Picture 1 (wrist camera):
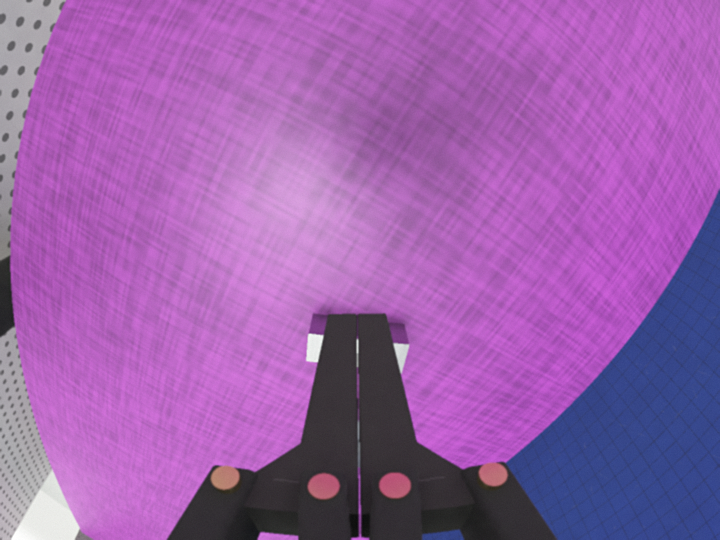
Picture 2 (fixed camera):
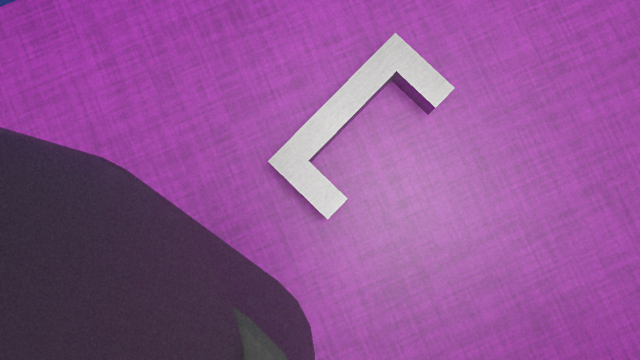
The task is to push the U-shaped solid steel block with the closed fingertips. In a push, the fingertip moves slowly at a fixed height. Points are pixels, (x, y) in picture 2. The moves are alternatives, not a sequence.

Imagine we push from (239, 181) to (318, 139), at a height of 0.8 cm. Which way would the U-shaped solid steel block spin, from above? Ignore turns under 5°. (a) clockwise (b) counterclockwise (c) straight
c

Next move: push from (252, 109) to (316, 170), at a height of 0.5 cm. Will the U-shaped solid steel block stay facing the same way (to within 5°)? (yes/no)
no

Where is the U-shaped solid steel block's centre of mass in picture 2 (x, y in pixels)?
(352, 119)
